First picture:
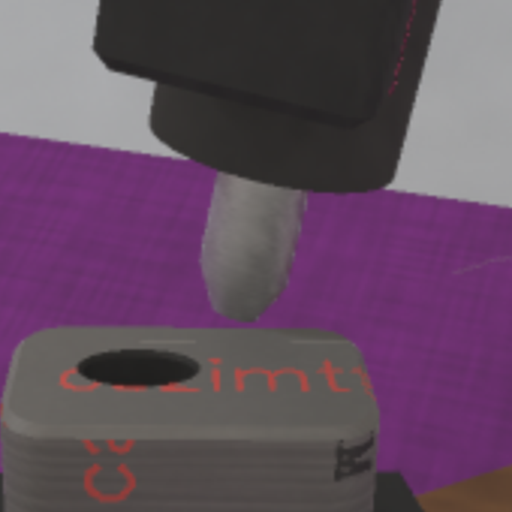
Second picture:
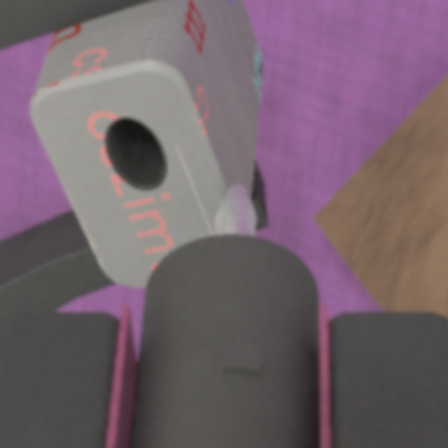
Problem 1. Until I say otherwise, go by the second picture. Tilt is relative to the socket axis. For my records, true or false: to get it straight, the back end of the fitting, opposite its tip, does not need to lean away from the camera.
True
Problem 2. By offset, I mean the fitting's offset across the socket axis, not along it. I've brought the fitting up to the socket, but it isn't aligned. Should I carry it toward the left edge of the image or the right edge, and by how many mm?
The left edge, 11.2 mm
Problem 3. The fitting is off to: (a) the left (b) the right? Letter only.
b
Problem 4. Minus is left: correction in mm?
-11.2 mm
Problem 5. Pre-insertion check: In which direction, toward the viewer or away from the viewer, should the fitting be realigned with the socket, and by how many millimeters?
Toward the viewer, 3.0 mm
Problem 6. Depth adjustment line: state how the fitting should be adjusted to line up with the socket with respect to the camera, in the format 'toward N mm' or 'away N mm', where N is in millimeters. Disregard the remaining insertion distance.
toward 3.0 mm
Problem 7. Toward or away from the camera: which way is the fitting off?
Away from the camera
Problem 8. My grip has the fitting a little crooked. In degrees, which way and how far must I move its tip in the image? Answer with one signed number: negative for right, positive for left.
-3°
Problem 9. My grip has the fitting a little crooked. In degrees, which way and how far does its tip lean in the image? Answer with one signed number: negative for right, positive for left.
3°
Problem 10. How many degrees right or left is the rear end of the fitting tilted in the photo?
3° right.
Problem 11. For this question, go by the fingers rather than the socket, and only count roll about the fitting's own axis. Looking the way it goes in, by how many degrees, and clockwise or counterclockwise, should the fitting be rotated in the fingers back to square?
It should be rotated 9° counterclockwise back to square.
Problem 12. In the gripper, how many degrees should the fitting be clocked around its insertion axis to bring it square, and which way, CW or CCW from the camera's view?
9° CCW
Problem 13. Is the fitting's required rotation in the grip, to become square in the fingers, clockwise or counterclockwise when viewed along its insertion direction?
Counterclockwise
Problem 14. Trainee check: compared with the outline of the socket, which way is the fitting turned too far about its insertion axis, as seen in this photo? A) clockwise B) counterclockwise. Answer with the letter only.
A
